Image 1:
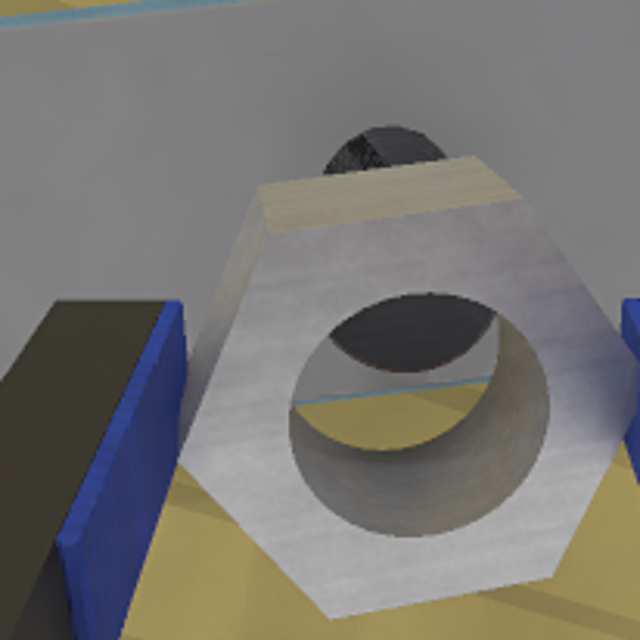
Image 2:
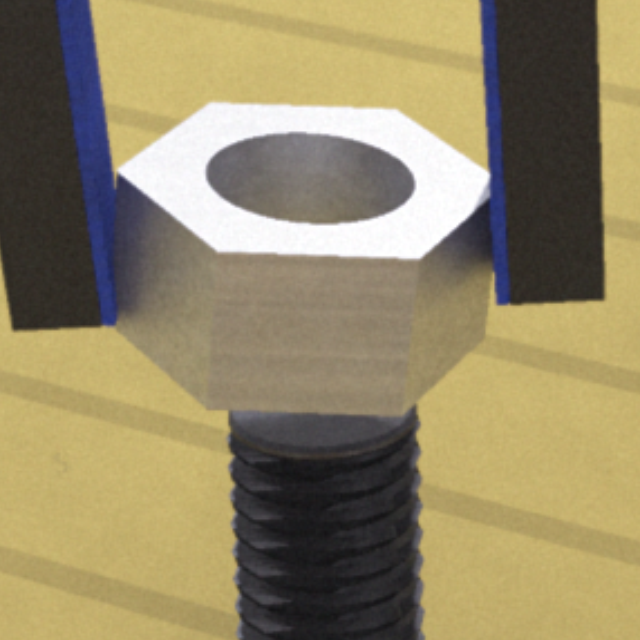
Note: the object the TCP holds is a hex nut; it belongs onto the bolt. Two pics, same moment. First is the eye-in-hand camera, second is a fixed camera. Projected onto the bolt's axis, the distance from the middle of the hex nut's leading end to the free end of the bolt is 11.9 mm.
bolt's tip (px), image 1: x=406, y=280
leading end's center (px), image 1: x=389, y=346
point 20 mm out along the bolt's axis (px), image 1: x=414, y=323
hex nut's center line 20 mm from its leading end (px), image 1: x=421, y=418
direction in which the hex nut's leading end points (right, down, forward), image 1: [-0.20, -0.36, 0.91]
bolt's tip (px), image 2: x=322, y=407
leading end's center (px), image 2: x=296, y=333
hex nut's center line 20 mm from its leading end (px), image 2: x=310, y=180
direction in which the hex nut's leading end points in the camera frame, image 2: [-0.03, 0.82, 0.58]
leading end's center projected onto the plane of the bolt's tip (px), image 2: x=300, y=424
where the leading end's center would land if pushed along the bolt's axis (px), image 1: x=386, y=319

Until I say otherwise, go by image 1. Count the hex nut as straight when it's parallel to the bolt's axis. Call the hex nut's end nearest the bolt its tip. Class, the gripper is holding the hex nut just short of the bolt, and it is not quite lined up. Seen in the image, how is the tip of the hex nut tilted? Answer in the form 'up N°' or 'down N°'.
up 4°

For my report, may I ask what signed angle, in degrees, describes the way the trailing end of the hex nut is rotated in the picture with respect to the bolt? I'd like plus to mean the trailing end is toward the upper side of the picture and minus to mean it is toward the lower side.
-4°

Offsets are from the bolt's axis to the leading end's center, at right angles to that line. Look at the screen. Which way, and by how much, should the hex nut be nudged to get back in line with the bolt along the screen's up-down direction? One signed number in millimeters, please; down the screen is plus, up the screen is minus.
-4.6 mm

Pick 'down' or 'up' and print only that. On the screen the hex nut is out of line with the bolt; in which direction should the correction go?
up

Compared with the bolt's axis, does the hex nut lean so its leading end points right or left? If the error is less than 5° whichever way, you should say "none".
left

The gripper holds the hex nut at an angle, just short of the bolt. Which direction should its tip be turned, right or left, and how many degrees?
Right, 7 degrees

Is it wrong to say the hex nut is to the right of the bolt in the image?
Yes

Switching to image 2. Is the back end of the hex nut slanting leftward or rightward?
It slants rightward.

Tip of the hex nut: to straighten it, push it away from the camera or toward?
Toward

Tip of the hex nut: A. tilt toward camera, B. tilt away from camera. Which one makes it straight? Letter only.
A
